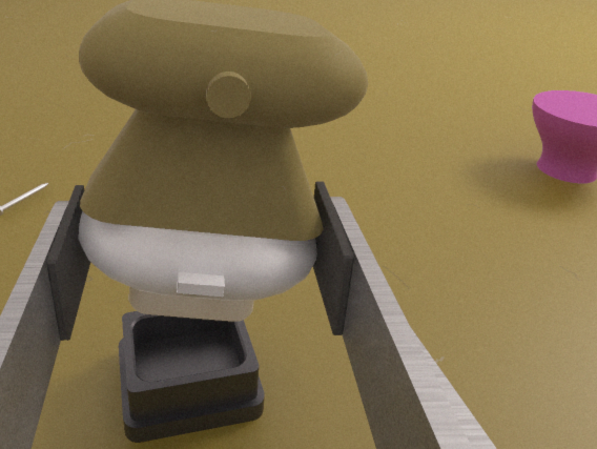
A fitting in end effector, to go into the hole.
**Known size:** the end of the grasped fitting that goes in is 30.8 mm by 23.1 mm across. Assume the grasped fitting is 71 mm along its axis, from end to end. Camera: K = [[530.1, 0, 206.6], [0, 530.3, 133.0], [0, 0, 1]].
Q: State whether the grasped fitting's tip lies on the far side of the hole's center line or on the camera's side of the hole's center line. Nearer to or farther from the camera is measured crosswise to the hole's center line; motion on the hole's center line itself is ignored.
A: camera's side
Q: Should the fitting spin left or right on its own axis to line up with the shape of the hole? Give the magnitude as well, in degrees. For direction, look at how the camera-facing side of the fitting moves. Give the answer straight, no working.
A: 10° right
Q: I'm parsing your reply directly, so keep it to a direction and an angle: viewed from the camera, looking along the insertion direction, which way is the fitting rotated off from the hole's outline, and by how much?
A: clockwise 10°
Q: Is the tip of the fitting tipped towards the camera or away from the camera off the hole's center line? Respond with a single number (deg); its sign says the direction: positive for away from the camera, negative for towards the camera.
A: -5
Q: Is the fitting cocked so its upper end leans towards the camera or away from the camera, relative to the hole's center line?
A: away
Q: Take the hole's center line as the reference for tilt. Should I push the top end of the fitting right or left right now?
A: Left
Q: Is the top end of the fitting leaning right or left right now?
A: Right
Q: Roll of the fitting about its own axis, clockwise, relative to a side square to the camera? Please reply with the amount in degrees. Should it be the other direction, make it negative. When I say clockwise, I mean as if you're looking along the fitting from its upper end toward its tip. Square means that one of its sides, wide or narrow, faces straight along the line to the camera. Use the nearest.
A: -5
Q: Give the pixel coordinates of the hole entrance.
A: [186, 340]
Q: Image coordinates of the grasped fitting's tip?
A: [190, 289]
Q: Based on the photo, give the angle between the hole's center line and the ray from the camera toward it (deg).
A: 42
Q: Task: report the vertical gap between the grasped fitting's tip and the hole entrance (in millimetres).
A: 26.4
